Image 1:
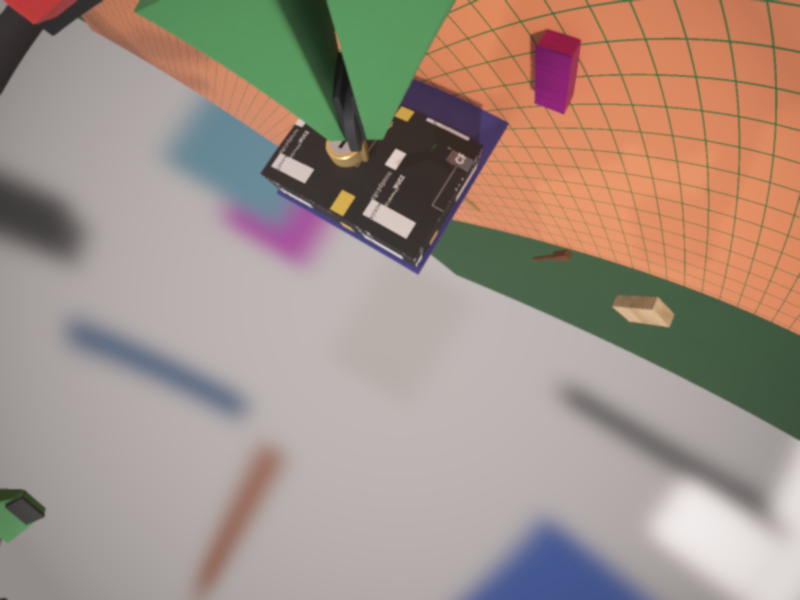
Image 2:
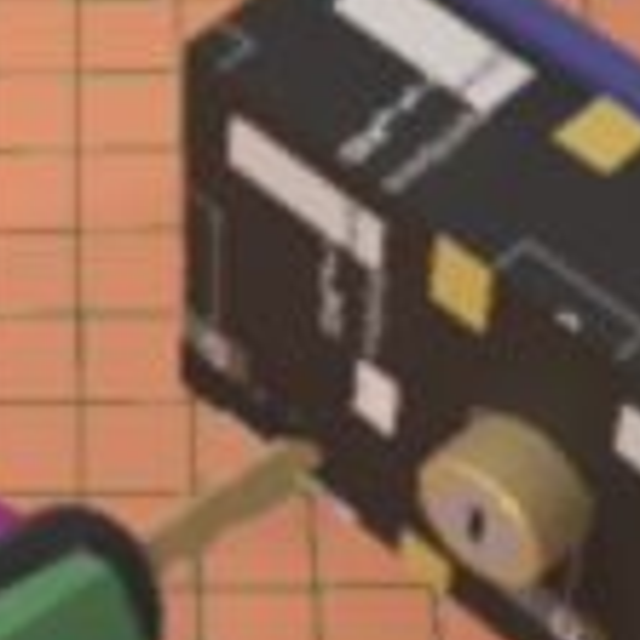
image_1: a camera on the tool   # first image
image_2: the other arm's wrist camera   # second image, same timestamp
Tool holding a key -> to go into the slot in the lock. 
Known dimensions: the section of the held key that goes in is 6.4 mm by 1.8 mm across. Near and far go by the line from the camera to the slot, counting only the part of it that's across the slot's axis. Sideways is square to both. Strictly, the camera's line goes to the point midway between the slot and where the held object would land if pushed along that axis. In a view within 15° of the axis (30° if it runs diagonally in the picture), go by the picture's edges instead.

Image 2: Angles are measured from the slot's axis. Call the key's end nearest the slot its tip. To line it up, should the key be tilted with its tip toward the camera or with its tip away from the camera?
Tilt it 2° with its tip away from the camera.

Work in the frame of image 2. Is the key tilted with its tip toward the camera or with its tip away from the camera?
It's tilted 2° with its tip toward the camera.
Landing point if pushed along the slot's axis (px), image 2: (363, 410)
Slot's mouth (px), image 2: (476, 524)
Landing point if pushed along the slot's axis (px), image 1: (369, 165)

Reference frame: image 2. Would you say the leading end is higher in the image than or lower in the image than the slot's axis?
Higher

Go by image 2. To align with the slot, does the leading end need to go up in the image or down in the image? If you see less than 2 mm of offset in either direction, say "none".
Down

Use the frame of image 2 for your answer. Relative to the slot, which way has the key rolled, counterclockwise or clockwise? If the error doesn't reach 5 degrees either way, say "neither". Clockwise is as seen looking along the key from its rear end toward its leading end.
Counterclockwise

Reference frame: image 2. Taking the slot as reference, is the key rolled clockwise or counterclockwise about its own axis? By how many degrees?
Counterclockwise, 31 degrees

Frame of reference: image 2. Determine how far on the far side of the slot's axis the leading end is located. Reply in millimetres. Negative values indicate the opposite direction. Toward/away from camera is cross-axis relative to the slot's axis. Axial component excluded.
2.3
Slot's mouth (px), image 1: (343, 142)

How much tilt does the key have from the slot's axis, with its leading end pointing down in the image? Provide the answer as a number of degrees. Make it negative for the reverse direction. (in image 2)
5

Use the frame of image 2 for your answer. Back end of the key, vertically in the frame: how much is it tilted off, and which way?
5°, up
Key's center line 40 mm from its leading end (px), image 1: (353, 104)
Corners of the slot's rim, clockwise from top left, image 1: (345, 135), (349, 137), (341, 148), (337, 147)
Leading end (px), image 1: (366, 157)
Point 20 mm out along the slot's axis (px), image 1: (332, 119)
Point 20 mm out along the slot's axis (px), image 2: (351, 633)
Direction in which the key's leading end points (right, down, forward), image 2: [0.79, -0.51, 0.35]
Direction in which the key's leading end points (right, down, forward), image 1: [0.00, 0.00, 1.00]
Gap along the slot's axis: 7.9 mm
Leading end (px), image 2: (314, 450)

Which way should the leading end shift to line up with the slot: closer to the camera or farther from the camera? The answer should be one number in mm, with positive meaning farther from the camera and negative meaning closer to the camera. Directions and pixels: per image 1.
16.7
